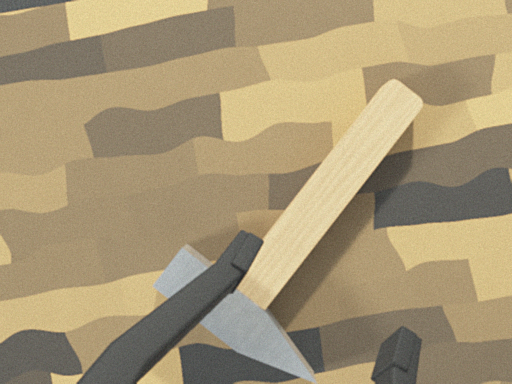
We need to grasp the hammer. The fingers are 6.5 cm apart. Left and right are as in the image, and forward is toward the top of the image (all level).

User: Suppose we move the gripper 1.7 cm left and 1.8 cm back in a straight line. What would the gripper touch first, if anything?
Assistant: Nothing
